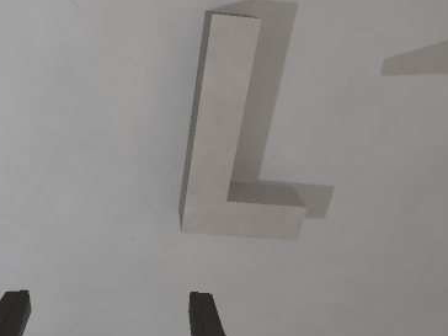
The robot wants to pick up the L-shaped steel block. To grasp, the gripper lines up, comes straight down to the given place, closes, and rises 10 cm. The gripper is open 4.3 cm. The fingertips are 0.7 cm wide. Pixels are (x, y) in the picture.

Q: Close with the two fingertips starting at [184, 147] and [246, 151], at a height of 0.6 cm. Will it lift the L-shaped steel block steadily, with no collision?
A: Yes.
